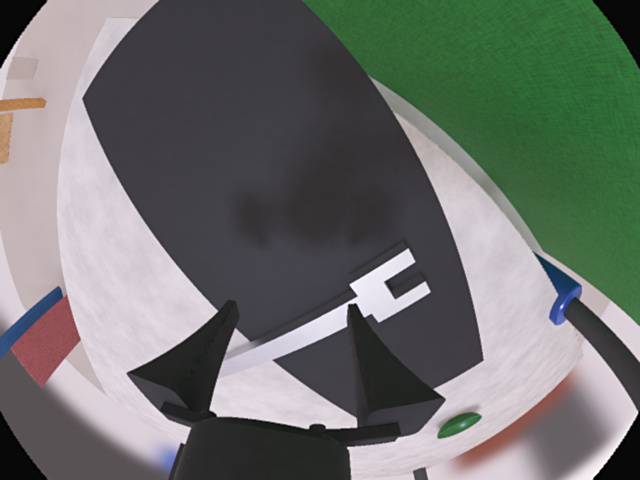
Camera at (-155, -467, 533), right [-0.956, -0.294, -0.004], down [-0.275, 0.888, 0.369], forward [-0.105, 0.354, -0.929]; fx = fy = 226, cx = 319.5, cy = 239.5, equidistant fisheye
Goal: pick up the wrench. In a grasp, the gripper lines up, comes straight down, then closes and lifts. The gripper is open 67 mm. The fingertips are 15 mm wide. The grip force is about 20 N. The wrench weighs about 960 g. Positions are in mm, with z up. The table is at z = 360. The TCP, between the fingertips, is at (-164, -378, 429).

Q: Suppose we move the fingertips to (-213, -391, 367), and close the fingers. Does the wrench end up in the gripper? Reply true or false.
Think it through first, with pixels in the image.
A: Open fingertips: (320, 266) and (397, 265)
Their height above the table: 7 mm
Way in: a finger hits the wrench at (405, 263).
Answer: false

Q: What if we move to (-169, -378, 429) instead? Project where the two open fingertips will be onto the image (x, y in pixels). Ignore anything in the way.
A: (245, 311) and (354, 313)

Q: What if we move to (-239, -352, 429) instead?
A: (338, 360) and (424, 352)
